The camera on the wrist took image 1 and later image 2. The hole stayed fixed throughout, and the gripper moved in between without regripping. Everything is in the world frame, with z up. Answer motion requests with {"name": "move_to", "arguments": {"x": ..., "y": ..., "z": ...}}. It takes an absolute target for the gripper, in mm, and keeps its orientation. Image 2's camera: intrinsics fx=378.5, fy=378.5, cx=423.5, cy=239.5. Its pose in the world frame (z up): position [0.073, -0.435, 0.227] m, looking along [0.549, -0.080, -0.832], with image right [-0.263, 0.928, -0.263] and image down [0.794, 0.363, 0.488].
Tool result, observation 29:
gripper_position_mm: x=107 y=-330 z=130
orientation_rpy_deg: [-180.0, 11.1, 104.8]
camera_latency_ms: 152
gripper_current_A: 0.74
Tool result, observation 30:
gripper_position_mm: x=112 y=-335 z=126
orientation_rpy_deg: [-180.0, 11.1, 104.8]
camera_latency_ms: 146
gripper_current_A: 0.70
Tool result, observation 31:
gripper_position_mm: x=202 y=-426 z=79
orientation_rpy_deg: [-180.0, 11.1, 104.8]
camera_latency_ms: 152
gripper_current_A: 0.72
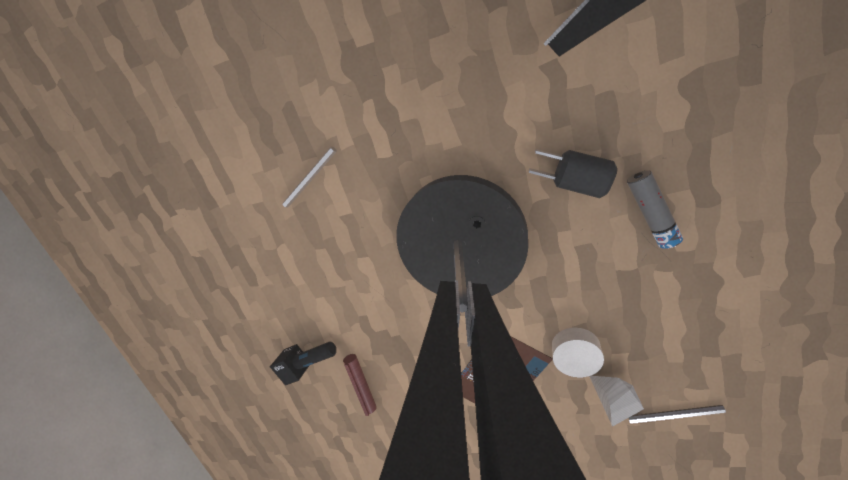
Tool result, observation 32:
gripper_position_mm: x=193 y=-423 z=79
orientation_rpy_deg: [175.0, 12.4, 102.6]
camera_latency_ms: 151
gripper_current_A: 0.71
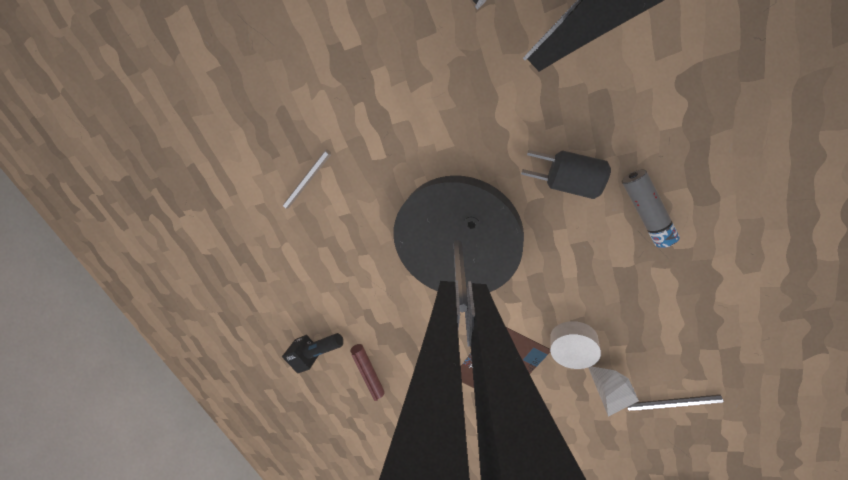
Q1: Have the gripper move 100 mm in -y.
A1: {"name": "move_to", "arguments": {"x": 193, "y": -523, "z": 79}}
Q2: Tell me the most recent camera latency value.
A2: 151 ms
